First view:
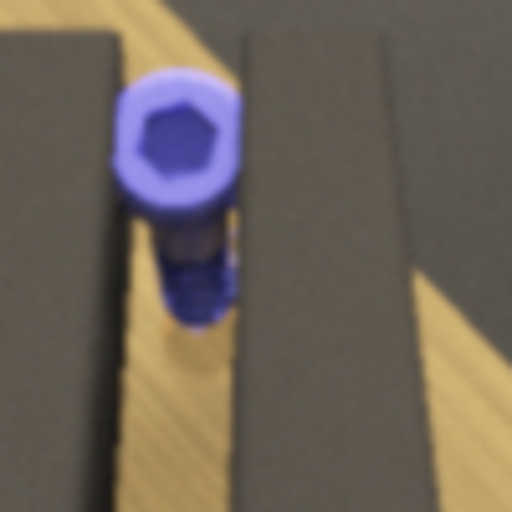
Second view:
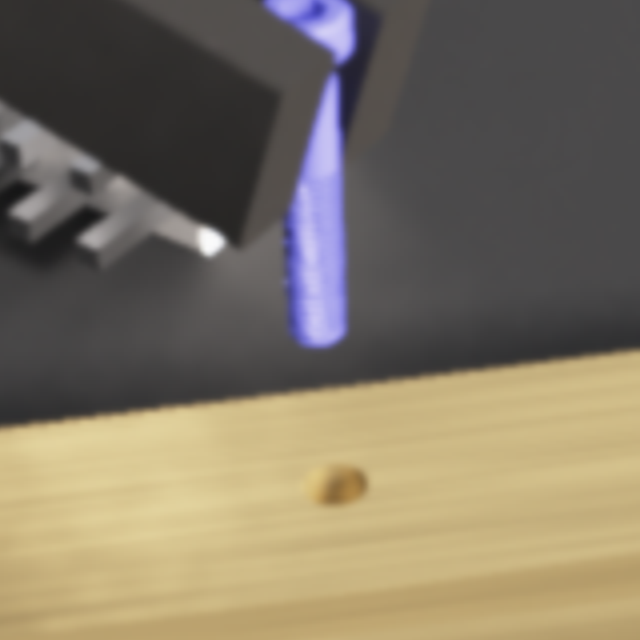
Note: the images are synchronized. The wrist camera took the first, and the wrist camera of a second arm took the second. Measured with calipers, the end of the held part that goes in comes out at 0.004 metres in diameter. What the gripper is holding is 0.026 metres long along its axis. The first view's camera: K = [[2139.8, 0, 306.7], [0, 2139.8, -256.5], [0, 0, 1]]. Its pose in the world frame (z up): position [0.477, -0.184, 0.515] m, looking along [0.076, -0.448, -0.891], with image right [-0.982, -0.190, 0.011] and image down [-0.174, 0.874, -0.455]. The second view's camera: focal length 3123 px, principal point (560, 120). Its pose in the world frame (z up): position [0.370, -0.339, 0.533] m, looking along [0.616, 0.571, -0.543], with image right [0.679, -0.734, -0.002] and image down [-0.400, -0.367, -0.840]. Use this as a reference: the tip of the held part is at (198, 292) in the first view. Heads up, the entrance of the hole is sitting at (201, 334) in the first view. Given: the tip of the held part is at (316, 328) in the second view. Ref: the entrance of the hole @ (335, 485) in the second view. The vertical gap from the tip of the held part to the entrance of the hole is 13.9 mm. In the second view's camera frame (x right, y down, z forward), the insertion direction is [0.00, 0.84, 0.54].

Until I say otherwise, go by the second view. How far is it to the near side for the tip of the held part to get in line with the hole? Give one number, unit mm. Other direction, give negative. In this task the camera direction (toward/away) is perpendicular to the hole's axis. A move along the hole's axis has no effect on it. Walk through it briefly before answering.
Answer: Tip at (316, 328), hole at (335, 485)
Gap along the axis ≈ 13.9 mm
Pushed straight in, it lands at (325, 483)
Its miss has a component of 1.9 px to the far side
Scale that way ≈ 8.87 px/mm
Offset = 1.9 / 8.87 = 0.2 mm
Answer: 0.2

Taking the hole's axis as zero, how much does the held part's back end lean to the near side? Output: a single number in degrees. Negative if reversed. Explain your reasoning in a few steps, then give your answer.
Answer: If it were straight, the held part would be seen about 53° from end-on
It's seen about 53° from end-on
Its back end leans 53 - 53 = 0°
Answer: 0
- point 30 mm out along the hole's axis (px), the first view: (180, 195)
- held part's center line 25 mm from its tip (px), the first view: (178, 148)
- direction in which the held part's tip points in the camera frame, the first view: [-0.01, 0.47, 0.89]
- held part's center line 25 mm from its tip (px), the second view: (302, 22)
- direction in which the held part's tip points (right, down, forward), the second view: [-0.01, 0.84, 0.55]
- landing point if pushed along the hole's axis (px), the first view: (206, 346)

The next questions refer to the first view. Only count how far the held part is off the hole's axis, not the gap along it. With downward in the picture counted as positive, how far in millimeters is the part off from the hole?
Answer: +0.7 mm

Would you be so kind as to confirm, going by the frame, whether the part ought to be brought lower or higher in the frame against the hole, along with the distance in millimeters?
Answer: Higher, 0.7 mm

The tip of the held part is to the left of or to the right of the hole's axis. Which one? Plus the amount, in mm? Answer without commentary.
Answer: right, 0.3 mm
